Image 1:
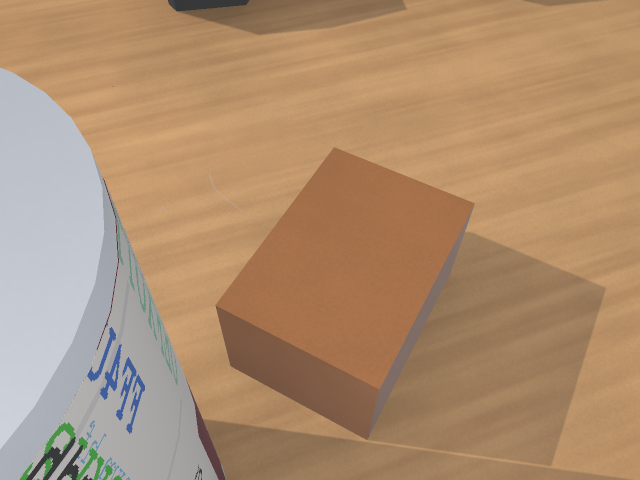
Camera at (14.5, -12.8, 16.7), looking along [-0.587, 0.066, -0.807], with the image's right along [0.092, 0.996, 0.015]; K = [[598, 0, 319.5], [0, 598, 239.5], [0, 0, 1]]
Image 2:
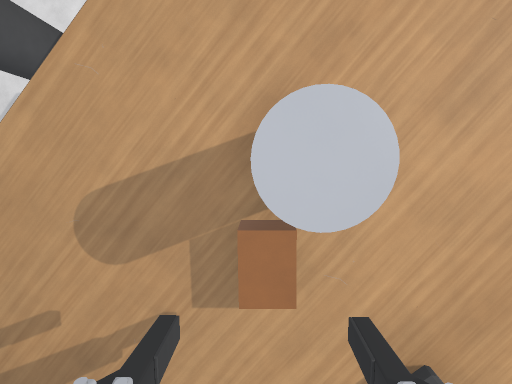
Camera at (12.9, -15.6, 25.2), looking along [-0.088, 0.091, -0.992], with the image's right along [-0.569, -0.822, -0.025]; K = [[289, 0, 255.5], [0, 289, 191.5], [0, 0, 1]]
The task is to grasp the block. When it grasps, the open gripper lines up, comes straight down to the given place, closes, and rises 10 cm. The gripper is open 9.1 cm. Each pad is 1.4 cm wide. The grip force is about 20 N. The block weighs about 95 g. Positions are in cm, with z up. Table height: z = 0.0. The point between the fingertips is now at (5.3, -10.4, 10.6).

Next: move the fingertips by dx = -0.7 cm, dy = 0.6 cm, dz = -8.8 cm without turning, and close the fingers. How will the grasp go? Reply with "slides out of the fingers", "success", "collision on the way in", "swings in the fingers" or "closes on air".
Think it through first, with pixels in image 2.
Open fingertips: (208, 276) and (316, 277)
Their height above the table: 1.8 cm
Way in: clear.
The fingers overlap it by 1.8 cm from their tips.
Width at the pads: 4.5 cm
Once gripped, the pads press on it head-on.
Weight: about 95 g
Center of mass: (266, 261), 1.3 cm horizontally from the middle of where it's gripped
The pads can hold that.
Answer: success

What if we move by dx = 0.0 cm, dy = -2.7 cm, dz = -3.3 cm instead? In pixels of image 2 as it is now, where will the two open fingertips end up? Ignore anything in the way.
(227, 275) and (368, 276)

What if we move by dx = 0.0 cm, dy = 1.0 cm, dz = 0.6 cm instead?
(162, 343) and (335, 346)
